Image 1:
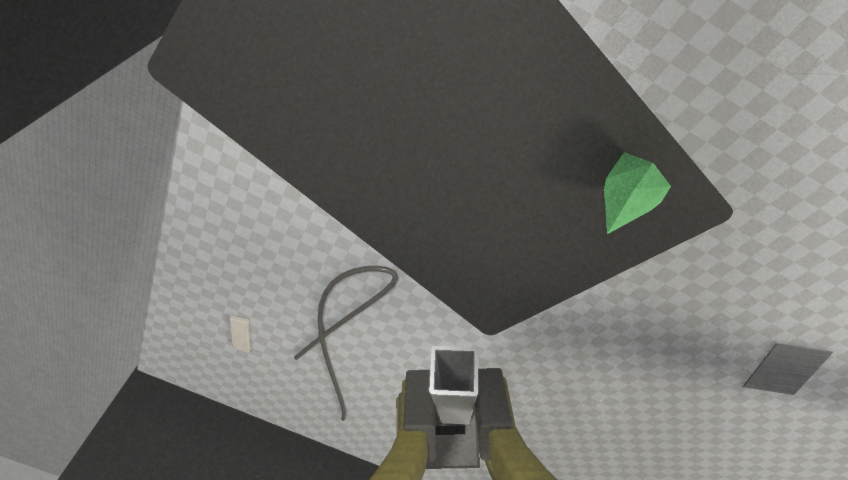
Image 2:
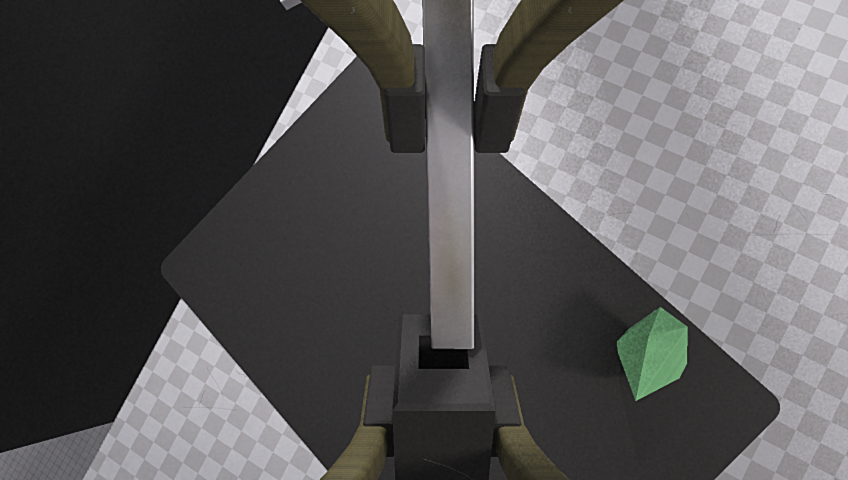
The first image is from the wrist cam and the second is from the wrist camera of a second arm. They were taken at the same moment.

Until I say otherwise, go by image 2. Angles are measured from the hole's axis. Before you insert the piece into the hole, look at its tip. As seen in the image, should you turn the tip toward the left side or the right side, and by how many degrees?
The left side, 2.4 degrees

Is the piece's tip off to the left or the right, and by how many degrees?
The right, 2.4°

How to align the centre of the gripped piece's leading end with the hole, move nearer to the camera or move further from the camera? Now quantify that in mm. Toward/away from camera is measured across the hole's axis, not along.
nearer, 3.2 mm

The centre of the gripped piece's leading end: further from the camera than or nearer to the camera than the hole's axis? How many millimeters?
further, 3.2 mm

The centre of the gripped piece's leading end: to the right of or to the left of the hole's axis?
right

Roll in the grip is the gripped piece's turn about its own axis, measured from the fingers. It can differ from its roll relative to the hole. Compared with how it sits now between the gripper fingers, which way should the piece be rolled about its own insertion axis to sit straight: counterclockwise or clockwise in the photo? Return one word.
counterclockwise

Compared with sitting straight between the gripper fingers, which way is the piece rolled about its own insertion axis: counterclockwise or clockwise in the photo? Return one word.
clockwise

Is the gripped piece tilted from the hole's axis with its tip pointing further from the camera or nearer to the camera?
nearer

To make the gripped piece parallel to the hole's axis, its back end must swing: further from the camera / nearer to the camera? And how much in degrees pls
nearer, 12.2 degrees
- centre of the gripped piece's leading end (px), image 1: [455, 408]
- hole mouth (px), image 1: [448, 417]
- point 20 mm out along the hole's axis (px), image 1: [449, 426]
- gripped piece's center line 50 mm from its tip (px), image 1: [454, 390]
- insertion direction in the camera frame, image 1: [0.02, 0.19, 0.98]
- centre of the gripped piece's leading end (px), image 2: [452, 338]
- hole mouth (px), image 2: [443, 351]
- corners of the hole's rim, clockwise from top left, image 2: [418, 335], [465, 335], [469, 368], [418, 368]
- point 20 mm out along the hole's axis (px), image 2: [444, 282]
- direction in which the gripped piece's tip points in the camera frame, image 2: [0.03, 0.95, 0.30]
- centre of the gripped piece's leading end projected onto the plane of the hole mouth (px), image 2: [452, 342]
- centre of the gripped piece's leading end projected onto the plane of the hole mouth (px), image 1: [455, 408]

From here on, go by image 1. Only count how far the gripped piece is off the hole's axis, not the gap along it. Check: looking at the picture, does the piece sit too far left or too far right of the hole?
Too far right
